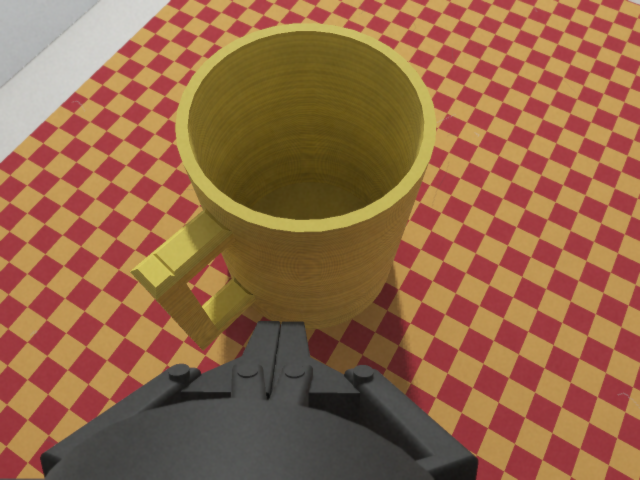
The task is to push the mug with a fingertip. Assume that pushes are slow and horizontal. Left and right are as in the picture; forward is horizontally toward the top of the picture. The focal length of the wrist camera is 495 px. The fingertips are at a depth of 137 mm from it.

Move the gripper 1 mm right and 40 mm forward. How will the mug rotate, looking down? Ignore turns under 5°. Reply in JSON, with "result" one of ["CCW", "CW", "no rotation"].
{"result": "no rotation"}

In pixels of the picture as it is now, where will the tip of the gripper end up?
[290, 210]

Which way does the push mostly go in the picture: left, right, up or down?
up

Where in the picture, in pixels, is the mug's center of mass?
[297, 216]

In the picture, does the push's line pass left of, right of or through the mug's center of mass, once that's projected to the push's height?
Through it
